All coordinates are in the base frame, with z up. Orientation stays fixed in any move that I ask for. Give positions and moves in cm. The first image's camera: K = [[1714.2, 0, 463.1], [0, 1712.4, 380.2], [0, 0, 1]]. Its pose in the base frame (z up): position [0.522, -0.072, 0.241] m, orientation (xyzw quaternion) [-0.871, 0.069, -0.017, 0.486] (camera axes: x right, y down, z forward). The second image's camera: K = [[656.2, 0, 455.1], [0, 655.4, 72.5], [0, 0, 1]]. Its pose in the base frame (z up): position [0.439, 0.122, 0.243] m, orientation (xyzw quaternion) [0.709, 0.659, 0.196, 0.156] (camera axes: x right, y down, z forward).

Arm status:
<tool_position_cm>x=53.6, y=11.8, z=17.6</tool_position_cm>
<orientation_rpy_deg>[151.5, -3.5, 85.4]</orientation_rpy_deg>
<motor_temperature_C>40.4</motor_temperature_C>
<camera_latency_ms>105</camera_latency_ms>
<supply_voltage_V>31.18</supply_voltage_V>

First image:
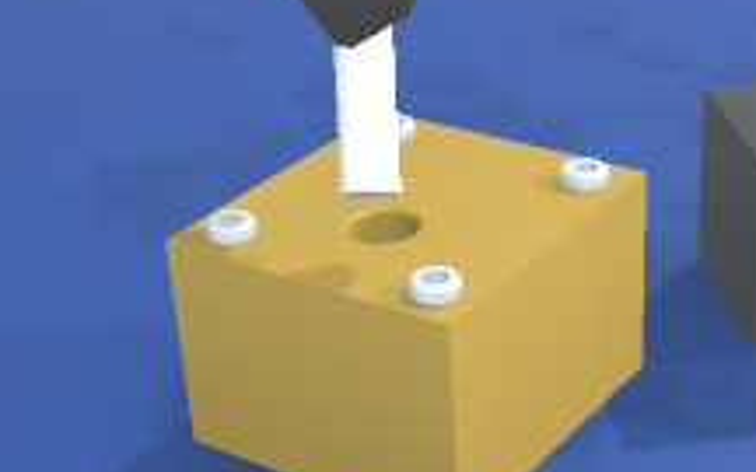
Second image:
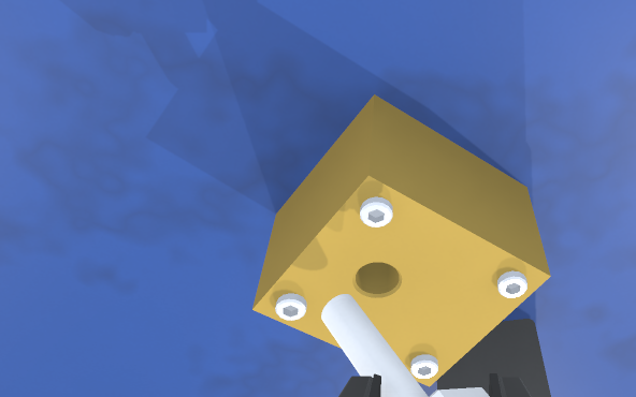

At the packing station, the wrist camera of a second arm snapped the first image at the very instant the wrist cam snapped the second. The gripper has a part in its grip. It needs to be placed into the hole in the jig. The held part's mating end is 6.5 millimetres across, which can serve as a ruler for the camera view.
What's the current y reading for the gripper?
11.8
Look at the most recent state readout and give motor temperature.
40.4 C
